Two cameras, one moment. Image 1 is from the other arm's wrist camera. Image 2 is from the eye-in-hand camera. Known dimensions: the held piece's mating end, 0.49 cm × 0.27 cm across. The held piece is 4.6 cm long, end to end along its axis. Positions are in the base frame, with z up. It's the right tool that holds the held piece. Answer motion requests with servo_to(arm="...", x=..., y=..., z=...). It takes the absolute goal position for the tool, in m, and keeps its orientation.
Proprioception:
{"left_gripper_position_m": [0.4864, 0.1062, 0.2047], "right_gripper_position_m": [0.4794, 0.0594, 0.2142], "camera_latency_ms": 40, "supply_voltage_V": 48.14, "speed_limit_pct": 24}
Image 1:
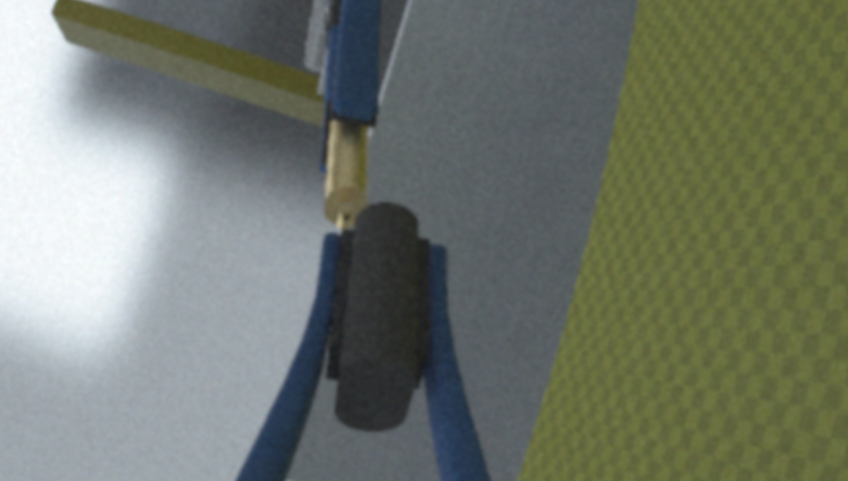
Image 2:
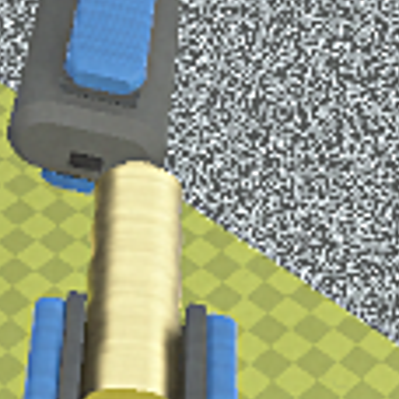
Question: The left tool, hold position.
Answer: servo_to(arm="left", x=0.4864, y=0.1062, z=0.2047)

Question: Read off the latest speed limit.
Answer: 24%
